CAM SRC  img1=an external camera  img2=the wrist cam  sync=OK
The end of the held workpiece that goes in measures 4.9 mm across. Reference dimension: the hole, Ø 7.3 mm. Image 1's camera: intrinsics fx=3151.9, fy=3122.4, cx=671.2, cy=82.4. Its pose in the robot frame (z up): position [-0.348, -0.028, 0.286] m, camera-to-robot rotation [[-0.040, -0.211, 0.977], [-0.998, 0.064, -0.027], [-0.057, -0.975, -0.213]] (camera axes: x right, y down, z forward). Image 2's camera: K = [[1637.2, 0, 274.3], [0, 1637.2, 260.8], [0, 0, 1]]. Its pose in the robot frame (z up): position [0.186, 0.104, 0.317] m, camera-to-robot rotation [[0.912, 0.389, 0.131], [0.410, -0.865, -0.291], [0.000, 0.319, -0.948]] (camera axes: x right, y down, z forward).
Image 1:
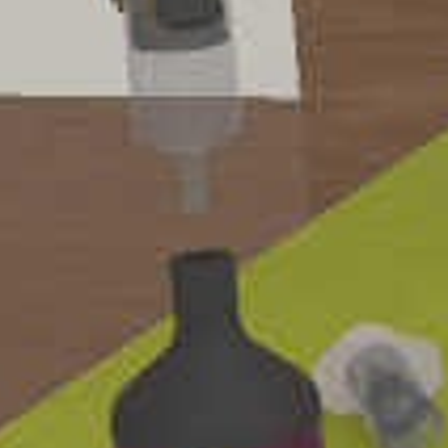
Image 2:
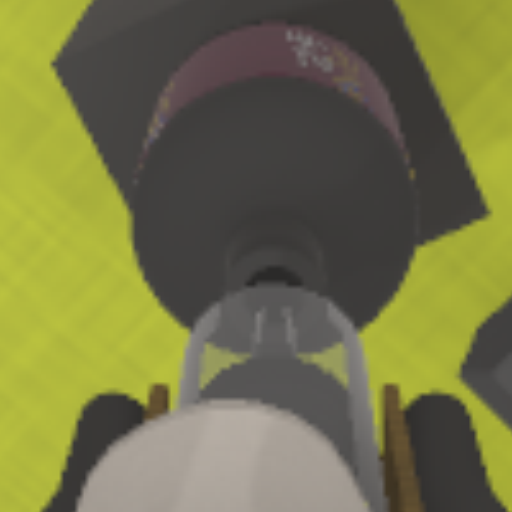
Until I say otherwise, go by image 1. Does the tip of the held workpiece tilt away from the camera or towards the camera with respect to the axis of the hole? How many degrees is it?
0 degrees
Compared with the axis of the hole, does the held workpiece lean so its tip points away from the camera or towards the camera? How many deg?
0 degrees
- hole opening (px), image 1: [201, 257]
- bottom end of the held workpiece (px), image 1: [196, 212]
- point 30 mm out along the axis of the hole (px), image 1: [187, 99]
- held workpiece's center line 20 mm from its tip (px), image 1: [186, 106]
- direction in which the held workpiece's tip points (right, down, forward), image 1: [0.06, 0.98, 0.21]
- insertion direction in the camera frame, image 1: [0.06, 0.98, 0.21]
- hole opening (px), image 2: [274, 295]
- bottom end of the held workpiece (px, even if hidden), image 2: [274, 320]
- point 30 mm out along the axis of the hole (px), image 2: [274, 397]
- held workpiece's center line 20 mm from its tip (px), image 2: [274, 390]
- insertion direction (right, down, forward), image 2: [0.00, -0.32, 0.95]
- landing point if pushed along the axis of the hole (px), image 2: [274, 293]
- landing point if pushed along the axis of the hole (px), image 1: [200, 258]
